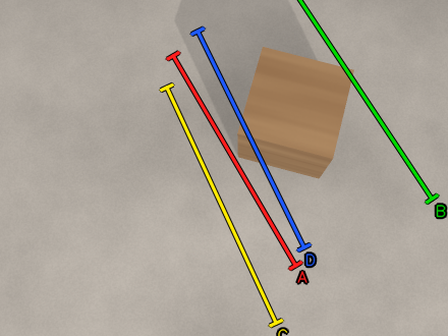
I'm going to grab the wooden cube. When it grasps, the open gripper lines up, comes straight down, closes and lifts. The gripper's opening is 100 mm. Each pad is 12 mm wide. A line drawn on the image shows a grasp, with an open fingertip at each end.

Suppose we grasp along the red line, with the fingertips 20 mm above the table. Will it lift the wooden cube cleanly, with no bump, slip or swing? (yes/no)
no
